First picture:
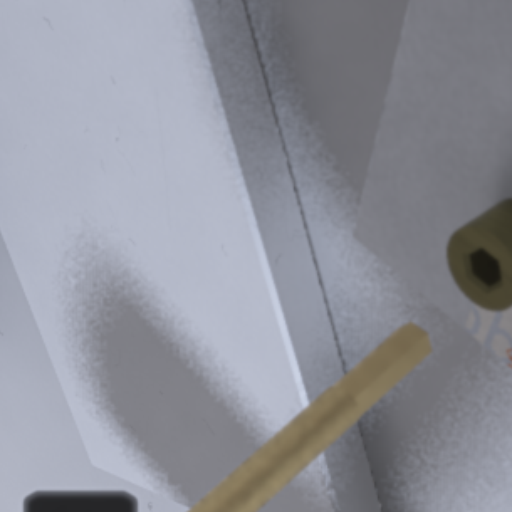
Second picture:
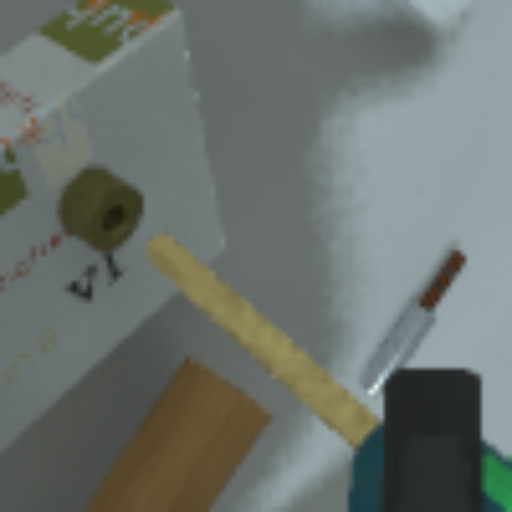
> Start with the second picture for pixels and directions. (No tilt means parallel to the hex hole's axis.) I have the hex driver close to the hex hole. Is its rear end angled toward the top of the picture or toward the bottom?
Bottom
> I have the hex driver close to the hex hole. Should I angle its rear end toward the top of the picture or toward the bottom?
Top
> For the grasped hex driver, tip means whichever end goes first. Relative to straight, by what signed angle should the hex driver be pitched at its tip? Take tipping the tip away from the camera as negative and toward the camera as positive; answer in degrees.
+3.0°
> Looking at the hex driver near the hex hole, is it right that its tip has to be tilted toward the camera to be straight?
Yes
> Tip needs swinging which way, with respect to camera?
Toward the camera.
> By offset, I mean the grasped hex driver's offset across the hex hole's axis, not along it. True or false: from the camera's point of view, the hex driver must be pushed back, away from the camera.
True
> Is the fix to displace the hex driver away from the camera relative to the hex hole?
Yes
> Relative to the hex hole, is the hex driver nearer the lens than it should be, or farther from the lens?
Nearer
